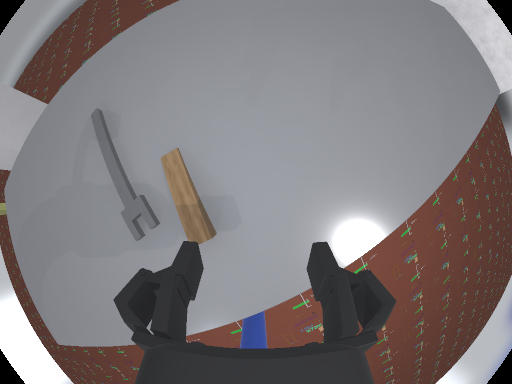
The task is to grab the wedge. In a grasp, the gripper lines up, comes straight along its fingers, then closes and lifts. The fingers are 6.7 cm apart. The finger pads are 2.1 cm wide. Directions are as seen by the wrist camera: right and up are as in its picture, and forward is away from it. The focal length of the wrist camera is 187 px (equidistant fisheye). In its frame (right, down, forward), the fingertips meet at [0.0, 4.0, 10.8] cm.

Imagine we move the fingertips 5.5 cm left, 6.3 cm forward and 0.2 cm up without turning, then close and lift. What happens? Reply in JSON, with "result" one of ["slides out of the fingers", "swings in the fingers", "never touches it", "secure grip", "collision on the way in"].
{"result": "secure grip"}
